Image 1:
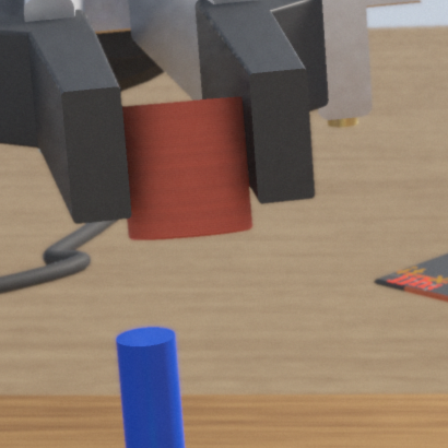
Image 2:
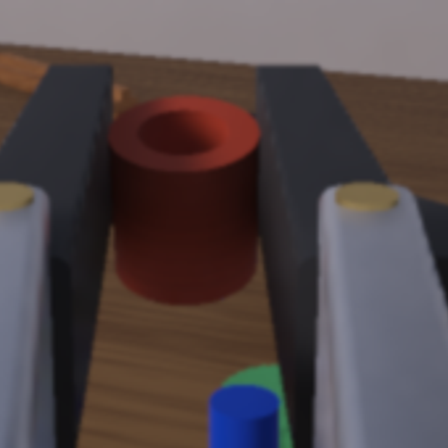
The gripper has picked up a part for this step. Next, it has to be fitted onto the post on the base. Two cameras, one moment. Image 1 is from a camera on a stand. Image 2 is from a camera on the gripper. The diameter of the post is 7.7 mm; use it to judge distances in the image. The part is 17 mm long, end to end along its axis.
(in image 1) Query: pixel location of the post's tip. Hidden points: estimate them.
(145, 336)
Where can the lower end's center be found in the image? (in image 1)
(191, 234)
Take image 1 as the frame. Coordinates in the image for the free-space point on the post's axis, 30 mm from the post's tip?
(126, 109)
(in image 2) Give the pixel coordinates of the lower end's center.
(186, 264)
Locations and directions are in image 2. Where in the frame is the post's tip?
(244, 401)
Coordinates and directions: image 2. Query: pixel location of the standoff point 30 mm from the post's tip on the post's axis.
(248, 139)
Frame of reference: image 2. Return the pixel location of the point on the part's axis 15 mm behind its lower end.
(183, 146)
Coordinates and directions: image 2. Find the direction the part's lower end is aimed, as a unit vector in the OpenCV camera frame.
[0.02, 0.87, 0.50]
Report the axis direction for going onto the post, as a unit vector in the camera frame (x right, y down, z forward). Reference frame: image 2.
[0.00, 0.96, 0.29]
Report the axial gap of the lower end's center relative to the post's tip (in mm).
14.2 mm
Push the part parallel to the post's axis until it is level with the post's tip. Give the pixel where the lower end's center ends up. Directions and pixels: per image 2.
(186, 381)
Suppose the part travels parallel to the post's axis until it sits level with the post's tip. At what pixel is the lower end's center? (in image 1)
(199, 341)
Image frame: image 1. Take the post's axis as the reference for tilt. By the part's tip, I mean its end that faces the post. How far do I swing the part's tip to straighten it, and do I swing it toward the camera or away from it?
13°, away from the camera
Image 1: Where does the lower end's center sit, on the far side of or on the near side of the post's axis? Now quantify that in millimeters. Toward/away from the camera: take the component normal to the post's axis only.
near side, 4.1 mm
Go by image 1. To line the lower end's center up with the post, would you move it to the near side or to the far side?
far side
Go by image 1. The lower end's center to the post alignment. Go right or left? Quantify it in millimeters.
left, 6.8 mm
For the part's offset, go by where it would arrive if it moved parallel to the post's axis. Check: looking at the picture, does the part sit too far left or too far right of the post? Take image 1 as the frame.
Too far right
